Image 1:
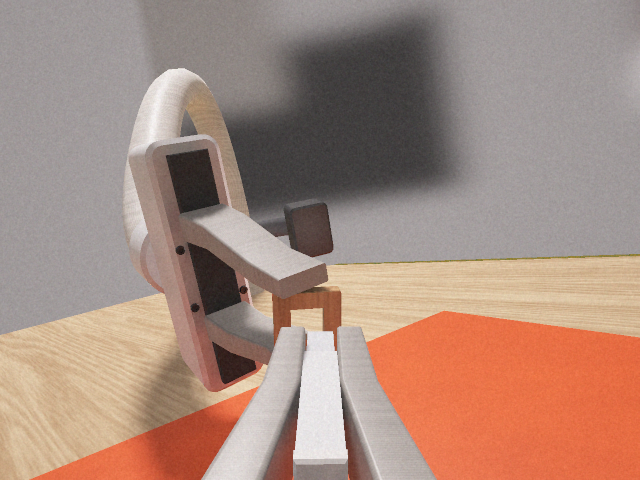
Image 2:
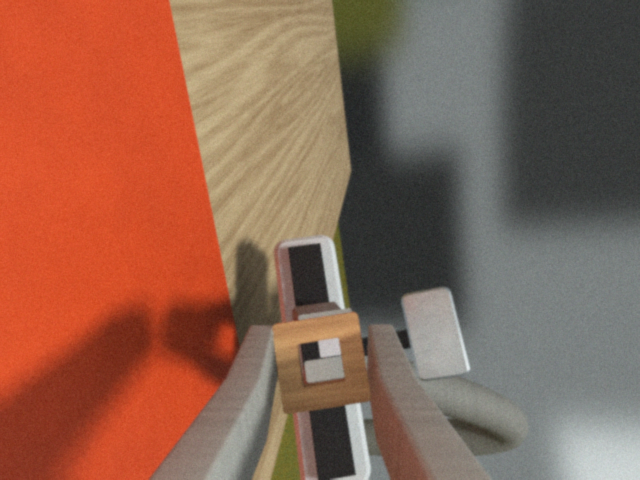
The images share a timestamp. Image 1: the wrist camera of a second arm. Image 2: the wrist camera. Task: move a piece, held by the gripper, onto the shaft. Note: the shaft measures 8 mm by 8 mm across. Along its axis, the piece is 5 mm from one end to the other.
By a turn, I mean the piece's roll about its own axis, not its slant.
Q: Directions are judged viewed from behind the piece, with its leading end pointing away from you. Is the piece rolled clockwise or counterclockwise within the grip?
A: Counterclockwise

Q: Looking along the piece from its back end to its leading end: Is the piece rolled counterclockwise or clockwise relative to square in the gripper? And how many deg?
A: Counterclockwise, 8°

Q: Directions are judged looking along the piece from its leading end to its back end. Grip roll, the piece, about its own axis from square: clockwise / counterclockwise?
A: Clockwise
